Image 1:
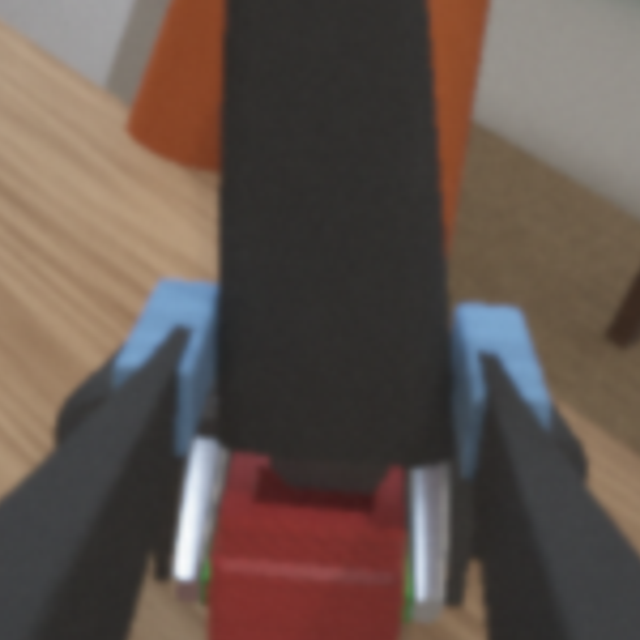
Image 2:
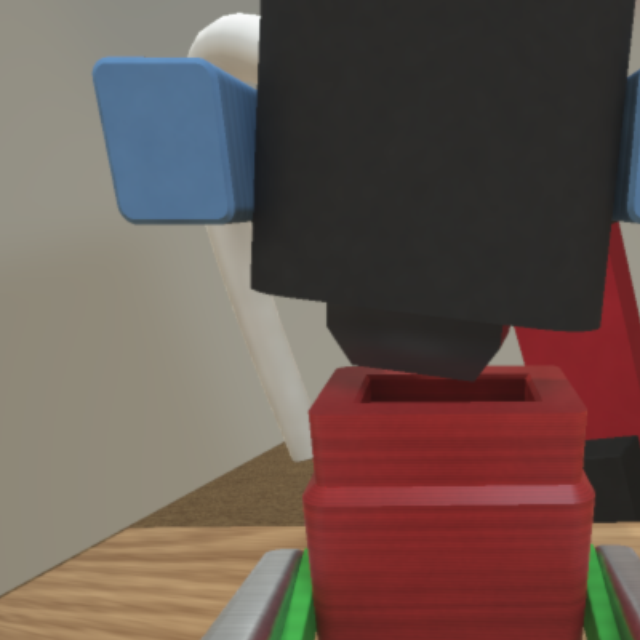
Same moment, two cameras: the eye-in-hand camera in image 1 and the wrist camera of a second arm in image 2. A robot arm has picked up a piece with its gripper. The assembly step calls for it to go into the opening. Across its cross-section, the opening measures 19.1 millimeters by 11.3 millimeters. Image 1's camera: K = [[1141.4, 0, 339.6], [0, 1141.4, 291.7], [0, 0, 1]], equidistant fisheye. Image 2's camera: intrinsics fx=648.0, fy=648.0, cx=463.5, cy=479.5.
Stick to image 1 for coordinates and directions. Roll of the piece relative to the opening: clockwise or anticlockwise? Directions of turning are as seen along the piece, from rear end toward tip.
Clockwise
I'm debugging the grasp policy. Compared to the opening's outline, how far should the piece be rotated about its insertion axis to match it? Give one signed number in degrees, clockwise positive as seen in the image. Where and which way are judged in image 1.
-10.5°
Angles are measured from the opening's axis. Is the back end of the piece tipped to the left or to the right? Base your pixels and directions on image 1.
left
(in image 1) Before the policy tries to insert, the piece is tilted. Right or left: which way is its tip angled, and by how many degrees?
Right, 5.6 degrees
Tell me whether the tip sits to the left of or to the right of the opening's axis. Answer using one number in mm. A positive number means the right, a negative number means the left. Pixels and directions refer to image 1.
3
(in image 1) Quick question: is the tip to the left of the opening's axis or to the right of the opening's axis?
Right
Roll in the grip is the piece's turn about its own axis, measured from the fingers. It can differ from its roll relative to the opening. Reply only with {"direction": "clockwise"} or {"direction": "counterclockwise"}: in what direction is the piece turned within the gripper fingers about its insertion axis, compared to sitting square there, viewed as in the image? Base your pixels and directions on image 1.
{"direction": "clockwise"}
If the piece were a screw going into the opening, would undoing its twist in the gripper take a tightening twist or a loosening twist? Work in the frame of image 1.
It would take a loosening twist of 10.5 degrees.
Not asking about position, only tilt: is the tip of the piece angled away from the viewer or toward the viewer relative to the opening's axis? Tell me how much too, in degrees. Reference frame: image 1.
Toward, 0.3°
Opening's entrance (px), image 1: [315, 489]
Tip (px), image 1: [335, 478]
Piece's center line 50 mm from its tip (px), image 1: [329, 170]
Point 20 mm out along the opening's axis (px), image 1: [324, 375]
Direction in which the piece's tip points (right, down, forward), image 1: [0.02, 0.94, 0.34]
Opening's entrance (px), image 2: [448, 386]
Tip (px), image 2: [420, 365]
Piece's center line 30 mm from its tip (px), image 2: [442, 56]
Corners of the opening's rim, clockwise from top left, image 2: [369, 375], [525, 374], [537, 400], [358, 401]
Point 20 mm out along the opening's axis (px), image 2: [446, 196]
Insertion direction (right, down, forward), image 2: [0.00, 0.92, 0.40]
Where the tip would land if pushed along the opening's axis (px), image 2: [420, 386]
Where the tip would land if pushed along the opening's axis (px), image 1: [334, 491]
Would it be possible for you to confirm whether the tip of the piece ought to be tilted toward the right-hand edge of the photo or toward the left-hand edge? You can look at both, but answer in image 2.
It ought to be tilted toward the right-hand edge.
